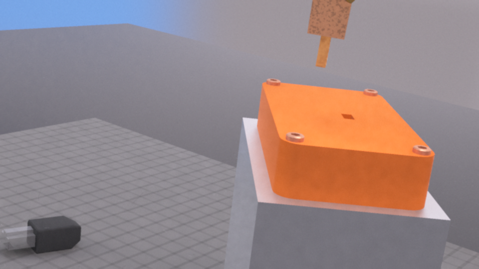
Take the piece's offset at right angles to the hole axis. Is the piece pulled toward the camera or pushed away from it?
pulled

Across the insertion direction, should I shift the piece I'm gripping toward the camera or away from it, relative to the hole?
I should shift it away from the camera.

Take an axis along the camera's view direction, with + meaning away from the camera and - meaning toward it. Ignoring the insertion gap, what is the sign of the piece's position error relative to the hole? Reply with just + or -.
-

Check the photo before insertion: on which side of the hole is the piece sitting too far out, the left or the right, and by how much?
The left, 14.5 mm

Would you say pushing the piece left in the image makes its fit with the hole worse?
Yes

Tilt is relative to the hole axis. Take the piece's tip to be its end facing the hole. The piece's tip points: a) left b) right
a

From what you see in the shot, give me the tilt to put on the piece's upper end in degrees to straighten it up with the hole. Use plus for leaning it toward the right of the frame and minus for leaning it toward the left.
-2°
